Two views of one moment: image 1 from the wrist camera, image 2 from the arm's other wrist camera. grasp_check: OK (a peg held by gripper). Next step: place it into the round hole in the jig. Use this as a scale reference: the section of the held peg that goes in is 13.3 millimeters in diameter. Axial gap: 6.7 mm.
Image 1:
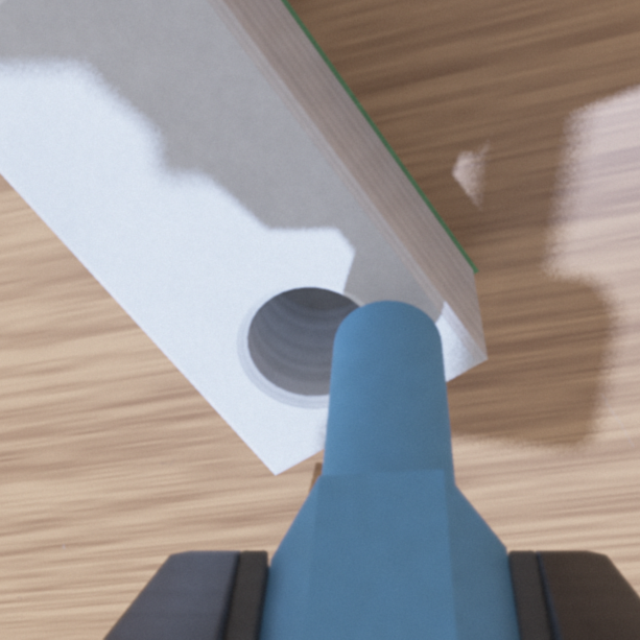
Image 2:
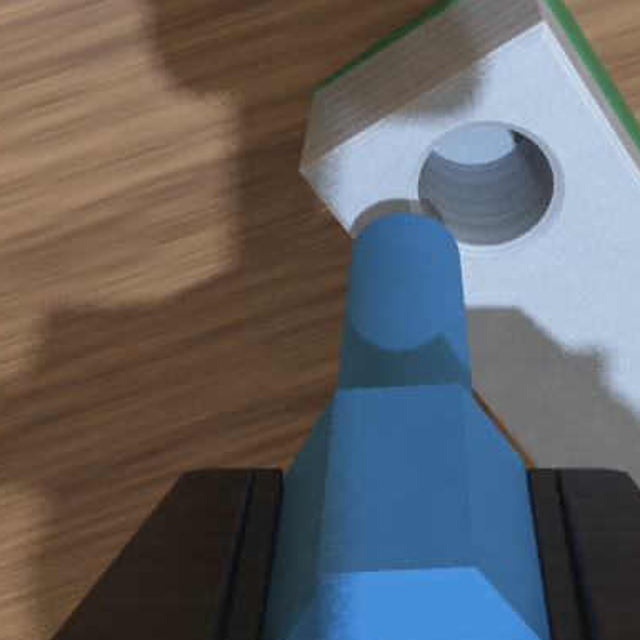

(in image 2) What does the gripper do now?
Move the peg 10.6 mm to the right and 4.2 mm toward the viewer. Then push it straight in.
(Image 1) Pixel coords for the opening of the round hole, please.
(311, 348)
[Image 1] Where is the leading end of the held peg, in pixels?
(388, 342)
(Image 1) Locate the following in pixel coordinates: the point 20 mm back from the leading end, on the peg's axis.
(388, 444)
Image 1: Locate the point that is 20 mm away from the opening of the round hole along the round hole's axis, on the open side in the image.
(298, 443)
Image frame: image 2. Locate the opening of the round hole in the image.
(486, 192)
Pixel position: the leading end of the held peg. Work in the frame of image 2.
(404, 255)
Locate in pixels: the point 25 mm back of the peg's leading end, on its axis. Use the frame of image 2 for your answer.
(404, 390)
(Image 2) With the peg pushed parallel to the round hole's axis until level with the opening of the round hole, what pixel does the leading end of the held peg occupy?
(404, 227)
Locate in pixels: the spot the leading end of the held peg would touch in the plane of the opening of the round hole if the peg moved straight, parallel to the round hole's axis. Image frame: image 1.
(388, 315)
